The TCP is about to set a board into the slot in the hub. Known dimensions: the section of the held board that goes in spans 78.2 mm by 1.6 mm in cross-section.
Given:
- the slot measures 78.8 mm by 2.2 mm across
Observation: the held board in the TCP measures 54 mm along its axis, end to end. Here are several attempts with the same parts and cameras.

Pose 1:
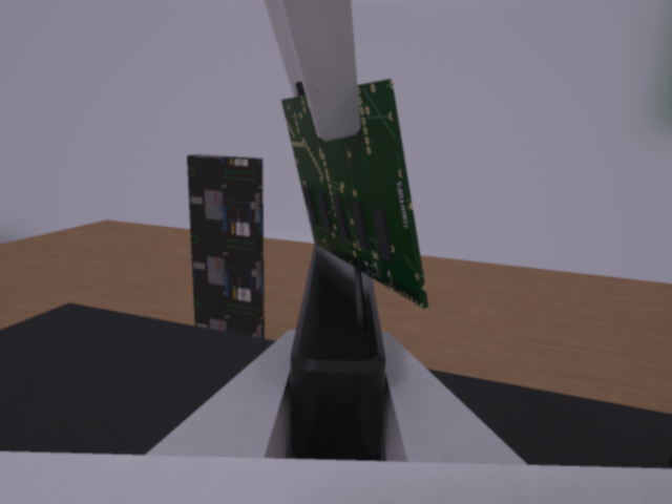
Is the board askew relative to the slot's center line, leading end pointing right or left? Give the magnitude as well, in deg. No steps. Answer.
12.6° right
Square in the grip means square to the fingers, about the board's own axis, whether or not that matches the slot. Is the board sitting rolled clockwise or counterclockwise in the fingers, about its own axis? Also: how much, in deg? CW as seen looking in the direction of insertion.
14.4° counterclockwise
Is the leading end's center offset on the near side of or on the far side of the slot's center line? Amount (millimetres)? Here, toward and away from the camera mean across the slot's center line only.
0.1 mm to the far side
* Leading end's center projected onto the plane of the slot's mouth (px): (358, 277)
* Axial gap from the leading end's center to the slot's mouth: 2.8 mm

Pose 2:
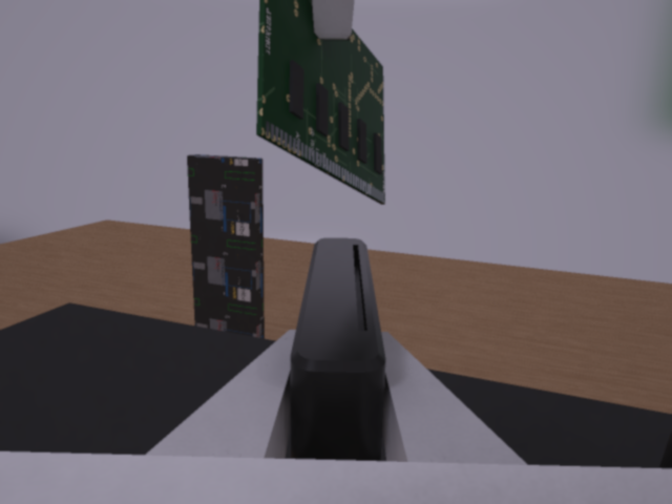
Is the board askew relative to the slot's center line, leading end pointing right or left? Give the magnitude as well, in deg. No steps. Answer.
1.6° right
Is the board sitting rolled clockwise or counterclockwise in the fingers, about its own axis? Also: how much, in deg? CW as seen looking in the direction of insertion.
25.9° clockwise
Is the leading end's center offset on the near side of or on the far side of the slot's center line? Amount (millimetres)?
0.3 mm to the far side
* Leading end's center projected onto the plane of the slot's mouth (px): (333, 276)
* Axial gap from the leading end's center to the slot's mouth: 31.3 mm

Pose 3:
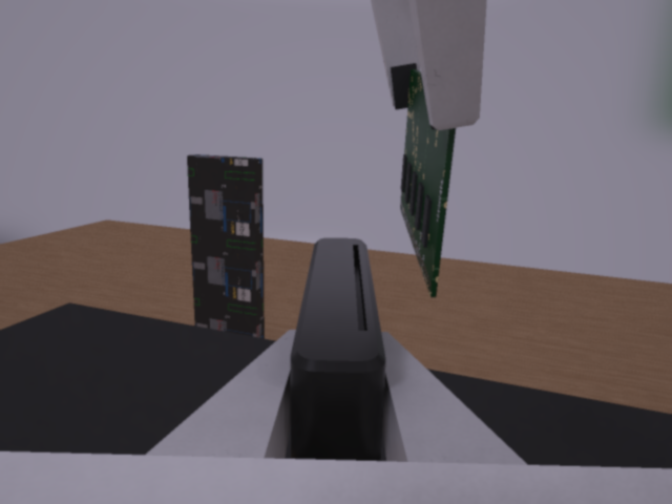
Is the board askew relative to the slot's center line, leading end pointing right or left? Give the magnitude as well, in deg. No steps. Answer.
1.1° left
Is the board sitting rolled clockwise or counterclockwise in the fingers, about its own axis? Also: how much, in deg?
0.3° clockwise
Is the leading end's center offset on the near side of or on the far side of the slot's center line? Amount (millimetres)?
16.9 mm to the far side
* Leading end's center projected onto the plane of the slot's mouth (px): (412, 264)
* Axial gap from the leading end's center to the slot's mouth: 7.2 mm

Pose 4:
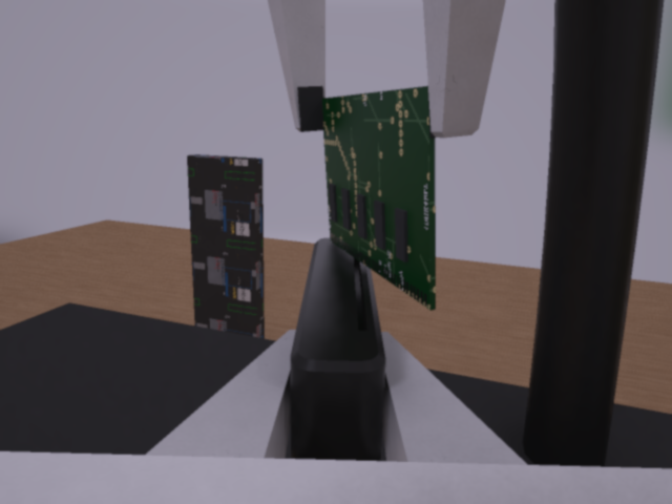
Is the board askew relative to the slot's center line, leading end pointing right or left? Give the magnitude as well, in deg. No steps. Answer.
4.4° right
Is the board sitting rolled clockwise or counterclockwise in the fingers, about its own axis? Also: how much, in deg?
6.8° clockwise
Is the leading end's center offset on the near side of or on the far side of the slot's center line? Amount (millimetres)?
5.0 mm to the far side
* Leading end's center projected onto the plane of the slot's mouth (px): (371, 272)
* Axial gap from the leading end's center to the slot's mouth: 1.5 mm

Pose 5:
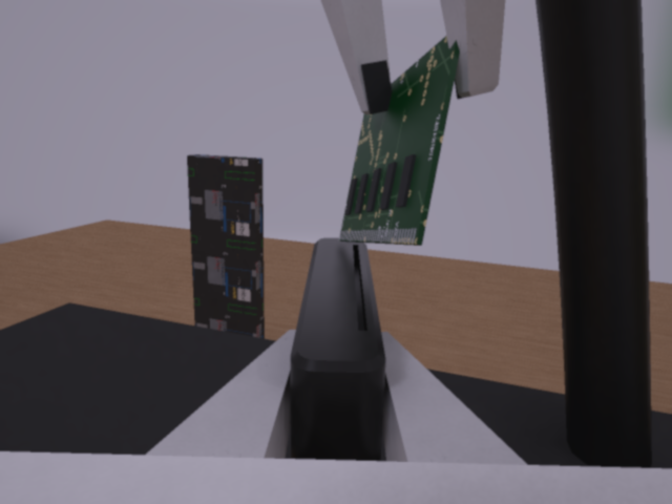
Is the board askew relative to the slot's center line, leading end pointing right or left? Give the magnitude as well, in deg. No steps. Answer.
9.1° left
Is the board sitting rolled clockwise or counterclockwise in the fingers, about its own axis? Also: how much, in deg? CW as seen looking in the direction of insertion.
17.4° clockwise
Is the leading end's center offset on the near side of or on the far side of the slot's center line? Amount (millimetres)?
2.9 mm to the far side
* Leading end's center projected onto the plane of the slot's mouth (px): (369, 274)
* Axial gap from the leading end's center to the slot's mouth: 10.7 mm

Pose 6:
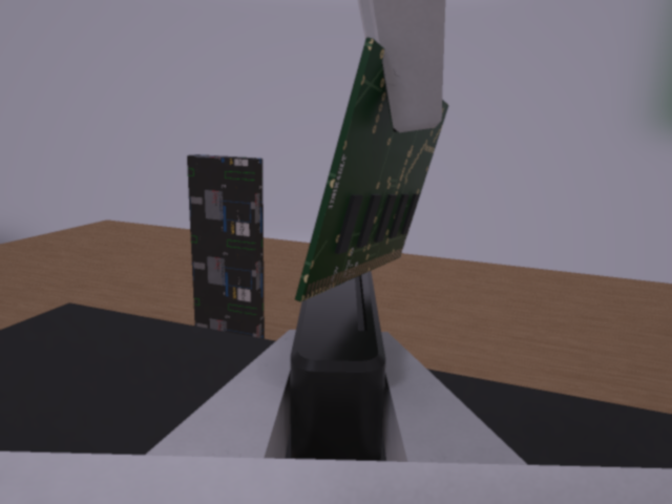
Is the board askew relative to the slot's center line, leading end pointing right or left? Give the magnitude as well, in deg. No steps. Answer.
14.3° left
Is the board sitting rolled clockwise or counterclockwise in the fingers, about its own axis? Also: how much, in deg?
24.3° clockwise
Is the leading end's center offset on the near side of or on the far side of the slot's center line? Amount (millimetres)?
15.0 mm to the near side
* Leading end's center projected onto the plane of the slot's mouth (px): (359, 294)
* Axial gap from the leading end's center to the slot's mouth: 6.3 mm

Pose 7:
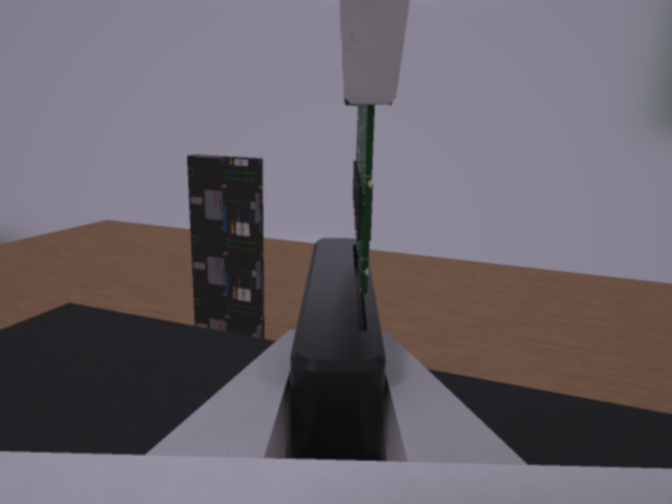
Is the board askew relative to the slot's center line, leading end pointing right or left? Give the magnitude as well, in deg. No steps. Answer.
0.0°
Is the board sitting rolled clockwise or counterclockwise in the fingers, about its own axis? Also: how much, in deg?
0.0°
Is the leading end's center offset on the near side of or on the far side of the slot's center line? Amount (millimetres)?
0.0 mm
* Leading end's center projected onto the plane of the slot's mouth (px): (358, 277)
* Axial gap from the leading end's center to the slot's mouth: 9.4 mm

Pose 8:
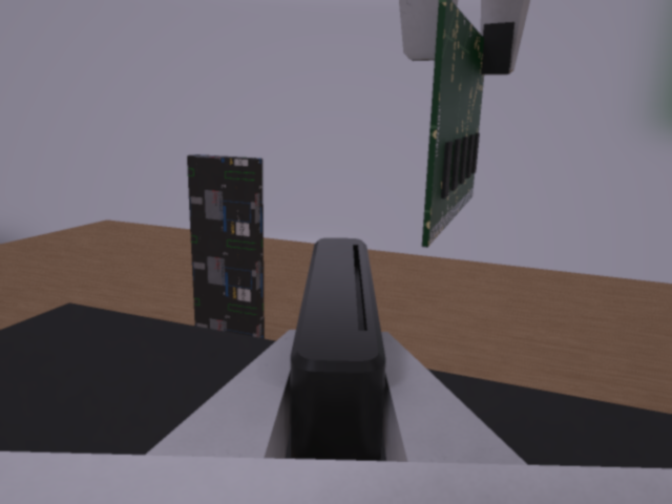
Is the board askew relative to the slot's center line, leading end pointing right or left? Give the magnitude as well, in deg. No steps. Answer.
0.0°
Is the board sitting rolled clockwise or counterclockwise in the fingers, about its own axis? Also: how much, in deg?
10.8° counterclockwise
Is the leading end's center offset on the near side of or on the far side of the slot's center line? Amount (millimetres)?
4.5 mm to the far side
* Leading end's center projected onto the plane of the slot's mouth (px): (447, 278)
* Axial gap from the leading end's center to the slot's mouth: 20.1 mm
